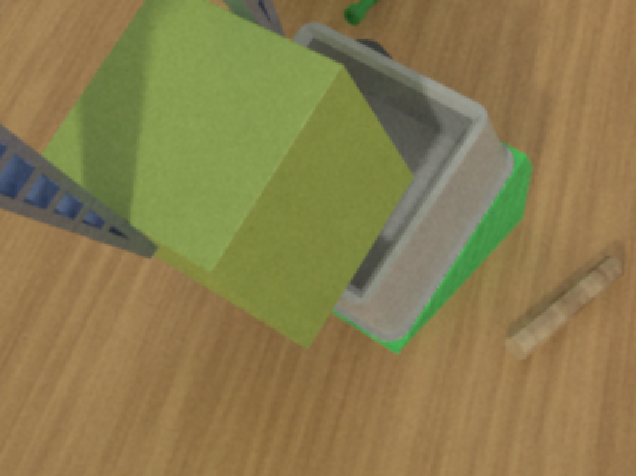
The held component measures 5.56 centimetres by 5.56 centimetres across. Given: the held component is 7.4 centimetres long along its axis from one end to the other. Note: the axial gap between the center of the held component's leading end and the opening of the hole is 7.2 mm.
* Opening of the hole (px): (334, 155)
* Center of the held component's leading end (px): (281, 217)
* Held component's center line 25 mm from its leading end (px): (252, 187)
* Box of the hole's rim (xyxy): [203, 34, 472, 288]
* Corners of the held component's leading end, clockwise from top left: (257, 96), (414, 177), (308, 350), (154, 255)
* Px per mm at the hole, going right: 3.4
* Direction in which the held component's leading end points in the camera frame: [0.33, 0.38, 0.86]
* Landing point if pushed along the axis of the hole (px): (289, 225)

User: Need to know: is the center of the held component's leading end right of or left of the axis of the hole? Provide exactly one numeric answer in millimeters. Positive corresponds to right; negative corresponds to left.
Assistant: -14

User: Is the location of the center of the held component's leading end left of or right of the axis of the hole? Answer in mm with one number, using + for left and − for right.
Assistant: 14

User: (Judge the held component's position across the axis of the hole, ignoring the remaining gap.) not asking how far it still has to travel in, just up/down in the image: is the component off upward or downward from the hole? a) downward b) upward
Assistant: a

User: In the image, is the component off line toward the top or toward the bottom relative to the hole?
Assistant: Toward the bottom

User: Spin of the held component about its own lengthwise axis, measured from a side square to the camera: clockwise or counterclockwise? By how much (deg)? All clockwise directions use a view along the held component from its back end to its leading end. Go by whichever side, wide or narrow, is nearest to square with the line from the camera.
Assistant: Counterclockwise, 15°

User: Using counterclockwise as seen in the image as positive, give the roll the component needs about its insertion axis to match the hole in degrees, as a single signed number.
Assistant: -2

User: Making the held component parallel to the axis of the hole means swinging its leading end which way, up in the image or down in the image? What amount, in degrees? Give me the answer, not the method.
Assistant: 0°
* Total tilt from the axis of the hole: 0°
